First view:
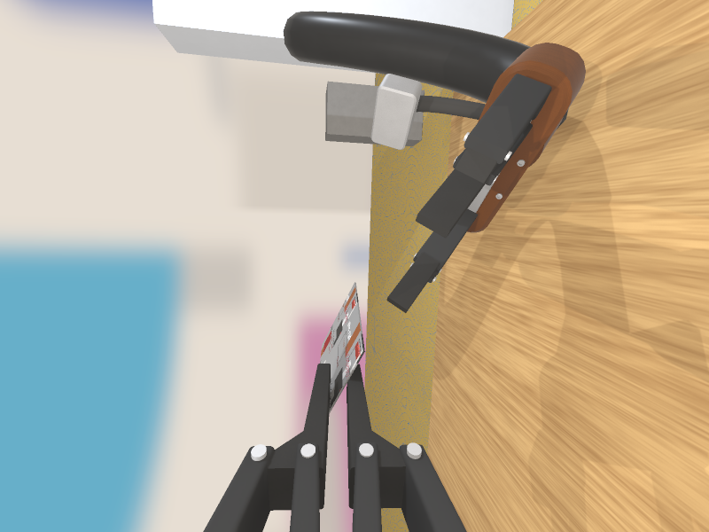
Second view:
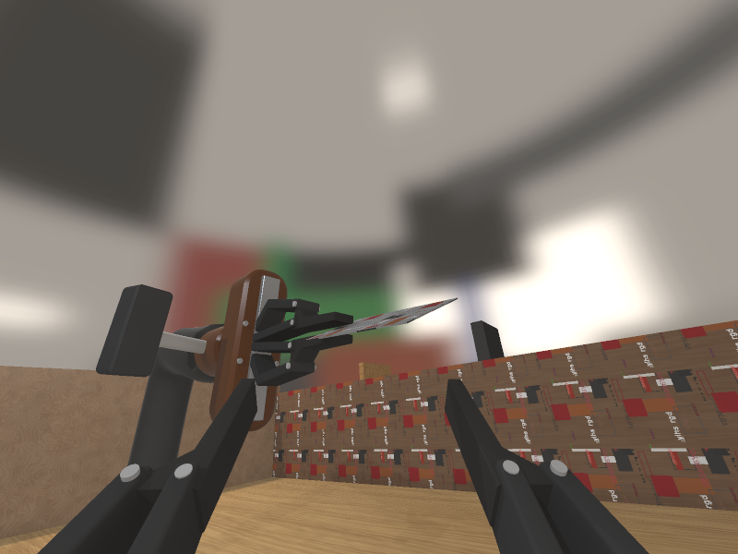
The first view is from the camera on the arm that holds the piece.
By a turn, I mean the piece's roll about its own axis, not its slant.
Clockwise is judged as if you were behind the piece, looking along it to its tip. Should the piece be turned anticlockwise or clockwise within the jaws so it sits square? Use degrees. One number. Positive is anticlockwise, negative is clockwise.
25
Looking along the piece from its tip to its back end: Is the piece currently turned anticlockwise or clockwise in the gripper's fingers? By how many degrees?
25° anticlockwise
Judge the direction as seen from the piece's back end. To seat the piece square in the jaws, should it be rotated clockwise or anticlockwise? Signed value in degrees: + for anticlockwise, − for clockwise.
25
